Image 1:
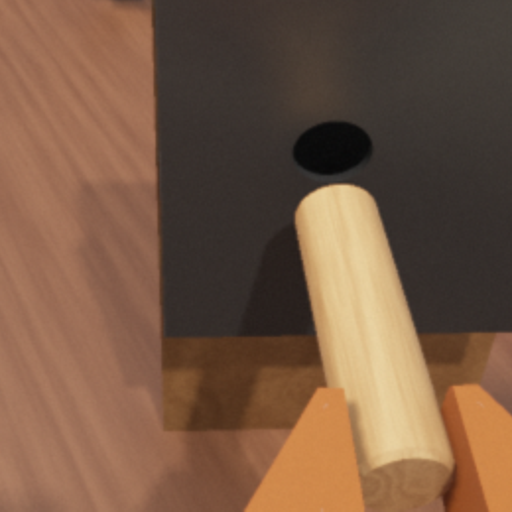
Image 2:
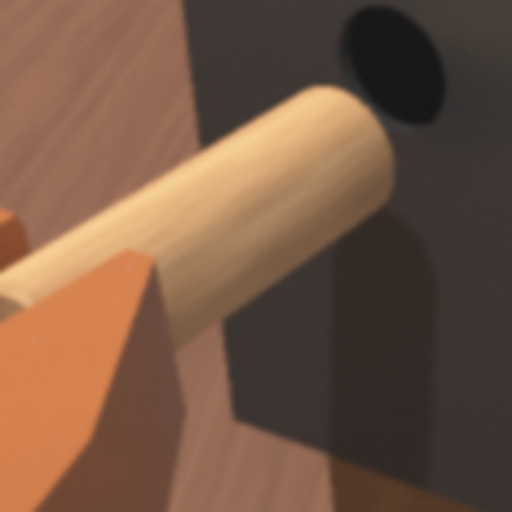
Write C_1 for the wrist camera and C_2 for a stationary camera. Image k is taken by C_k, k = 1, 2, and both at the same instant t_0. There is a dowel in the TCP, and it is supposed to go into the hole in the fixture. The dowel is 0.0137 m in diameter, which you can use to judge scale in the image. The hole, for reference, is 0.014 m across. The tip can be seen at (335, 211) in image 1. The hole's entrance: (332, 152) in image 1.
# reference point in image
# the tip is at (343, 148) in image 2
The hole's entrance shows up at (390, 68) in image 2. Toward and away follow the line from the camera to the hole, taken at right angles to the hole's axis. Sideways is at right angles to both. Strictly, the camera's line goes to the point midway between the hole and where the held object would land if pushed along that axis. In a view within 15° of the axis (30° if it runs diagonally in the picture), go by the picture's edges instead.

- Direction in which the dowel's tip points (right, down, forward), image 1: [-0.08, -0.55, 0.83]
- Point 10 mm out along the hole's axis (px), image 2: (331, 103)

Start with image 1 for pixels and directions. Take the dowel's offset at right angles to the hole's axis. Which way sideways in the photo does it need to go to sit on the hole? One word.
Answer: right
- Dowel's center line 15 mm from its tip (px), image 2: (250, 209)
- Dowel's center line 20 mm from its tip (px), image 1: (359, 309)
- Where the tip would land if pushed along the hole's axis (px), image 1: (328, 176)

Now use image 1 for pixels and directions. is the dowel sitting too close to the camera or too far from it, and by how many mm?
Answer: too far from the camera, 5 mm

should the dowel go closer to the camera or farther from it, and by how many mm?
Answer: closer to the camera, 5 mm

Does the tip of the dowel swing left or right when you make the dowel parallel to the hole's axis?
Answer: Right
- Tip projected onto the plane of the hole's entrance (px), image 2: (393, 118)

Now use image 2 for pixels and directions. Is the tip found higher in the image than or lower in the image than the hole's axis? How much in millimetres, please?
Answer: 5 mm lower

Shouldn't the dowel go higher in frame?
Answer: Yes
